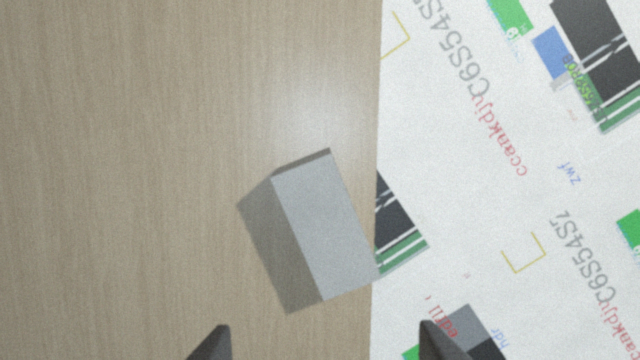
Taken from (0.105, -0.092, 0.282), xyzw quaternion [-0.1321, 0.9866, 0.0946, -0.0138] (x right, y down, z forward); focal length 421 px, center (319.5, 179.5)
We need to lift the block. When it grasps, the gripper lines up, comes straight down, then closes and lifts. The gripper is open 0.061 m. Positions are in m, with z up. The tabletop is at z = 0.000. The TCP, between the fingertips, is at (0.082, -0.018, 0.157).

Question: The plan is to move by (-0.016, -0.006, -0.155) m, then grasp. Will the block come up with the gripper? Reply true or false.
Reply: false

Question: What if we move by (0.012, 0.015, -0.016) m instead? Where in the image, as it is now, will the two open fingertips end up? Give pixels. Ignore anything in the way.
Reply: (199, 347) and (364, 343)

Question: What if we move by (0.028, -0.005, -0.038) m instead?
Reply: (187, 263) and (336, 259)

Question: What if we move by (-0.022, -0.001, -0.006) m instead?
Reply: (297, 348) and (475, 344)
